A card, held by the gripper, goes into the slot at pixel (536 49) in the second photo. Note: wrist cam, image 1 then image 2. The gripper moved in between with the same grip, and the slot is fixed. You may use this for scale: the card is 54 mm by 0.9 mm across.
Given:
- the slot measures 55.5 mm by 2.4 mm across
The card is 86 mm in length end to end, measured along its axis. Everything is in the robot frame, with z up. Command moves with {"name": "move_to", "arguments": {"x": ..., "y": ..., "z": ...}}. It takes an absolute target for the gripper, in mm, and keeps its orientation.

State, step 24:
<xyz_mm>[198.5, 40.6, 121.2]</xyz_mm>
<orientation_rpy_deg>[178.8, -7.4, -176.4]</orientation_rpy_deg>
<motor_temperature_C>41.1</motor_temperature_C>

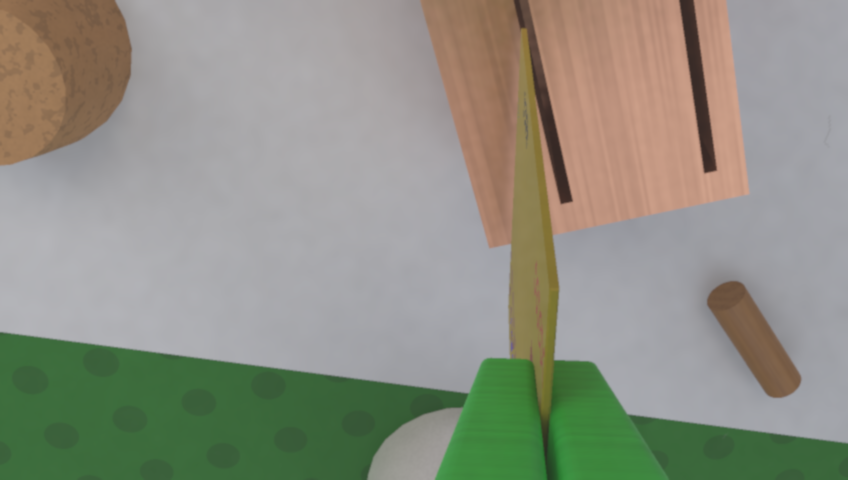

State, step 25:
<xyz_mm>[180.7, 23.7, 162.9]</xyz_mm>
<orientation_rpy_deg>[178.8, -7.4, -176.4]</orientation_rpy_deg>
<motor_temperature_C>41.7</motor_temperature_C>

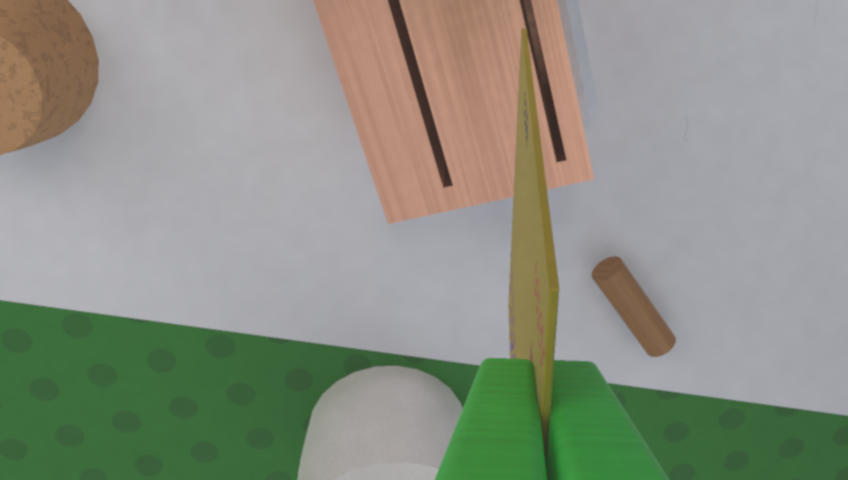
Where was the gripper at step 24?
[198.5, 40.6, 121.2]
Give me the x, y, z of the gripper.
[180.7, 23.7, 162.9]
